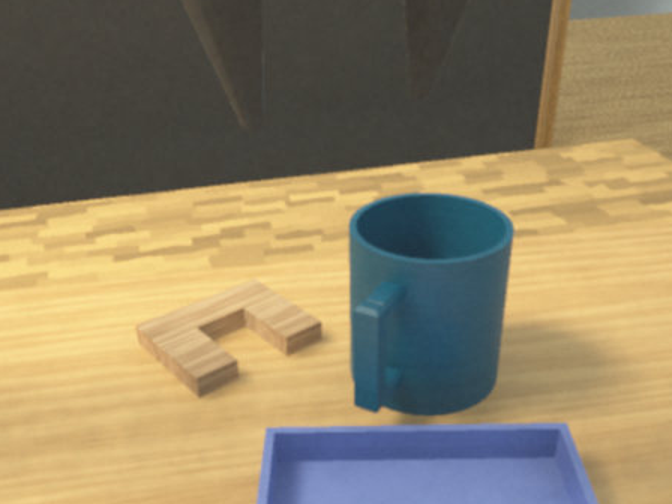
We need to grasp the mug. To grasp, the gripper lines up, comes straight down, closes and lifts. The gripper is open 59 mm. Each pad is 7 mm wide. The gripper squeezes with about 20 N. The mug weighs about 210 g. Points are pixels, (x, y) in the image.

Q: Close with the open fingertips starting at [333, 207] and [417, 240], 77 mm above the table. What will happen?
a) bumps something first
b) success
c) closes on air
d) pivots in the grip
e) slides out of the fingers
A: b
